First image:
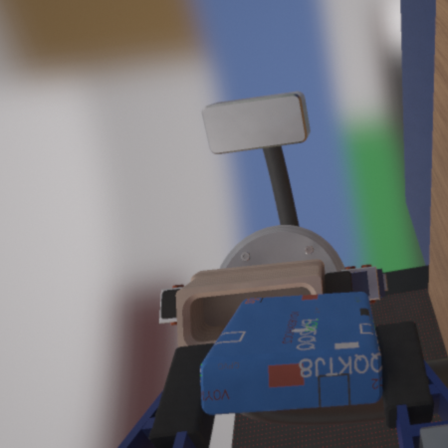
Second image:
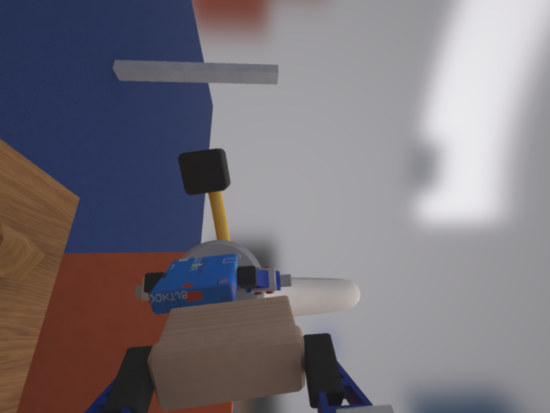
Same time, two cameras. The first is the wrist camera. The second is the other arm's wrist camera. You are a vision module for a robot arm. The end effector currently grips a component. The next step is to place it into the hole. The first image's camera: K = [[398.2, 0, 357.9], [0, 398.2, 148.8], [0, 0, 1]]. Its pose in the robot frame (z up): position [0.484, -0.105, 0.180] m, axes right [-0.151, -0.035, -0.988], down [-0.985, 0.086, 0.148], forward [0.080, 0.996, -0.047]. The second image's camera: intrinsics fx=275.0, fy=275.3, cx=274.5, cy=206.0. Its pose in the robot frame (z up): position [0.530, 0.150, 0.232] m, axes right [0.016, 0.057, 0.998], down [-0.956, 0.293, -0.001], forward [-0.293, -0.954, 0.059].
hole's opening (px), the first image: (251, 315)
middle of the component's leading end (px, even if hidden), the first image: (306, 314)
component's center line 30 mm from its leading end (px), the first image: (296, 361)
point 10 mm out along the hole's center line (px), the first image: (246, 325)
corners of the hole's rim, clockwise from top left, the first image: (187, 300), (310, 287), (313, 330), (189, 345)
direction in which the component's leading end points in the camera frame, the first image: [-0.05, 0.01, 1.00]
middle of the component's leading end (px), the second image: (191, 299)
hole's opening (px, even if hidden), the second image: (232, 323)
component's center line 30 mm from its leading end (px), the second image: (203, 272)
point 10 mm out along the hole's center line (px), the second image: (233, 309)
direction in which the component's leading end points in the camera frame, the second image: [0.06, 0.22, -0.97]
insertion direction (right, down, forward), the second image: [0.11, 0.29, -0.95]
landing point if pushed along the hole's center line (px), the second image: (185, 323)
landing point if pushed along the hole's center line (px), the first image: (307, 299)
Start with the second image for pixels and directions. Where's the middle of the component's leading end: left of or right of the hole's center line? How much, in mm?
left, 20.9 mm
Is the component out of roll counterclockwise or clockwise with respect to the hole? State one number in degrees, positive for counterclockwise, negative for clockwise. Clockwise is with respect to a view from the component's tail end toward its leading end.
-2
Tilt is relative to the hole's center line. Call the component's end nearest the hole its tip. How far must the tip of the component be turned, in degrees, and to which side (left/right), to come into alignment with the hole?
4 degrees, right
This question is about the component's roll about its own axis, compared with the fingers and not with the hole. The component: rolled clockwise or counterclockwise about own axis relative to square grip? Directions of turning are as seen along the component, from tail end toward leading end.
clockwise
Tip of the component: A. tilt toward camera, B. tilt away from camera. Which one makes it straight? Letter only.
B
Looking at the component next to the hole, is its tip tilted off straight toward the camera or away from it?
Its tip is tilted off toward the camera.
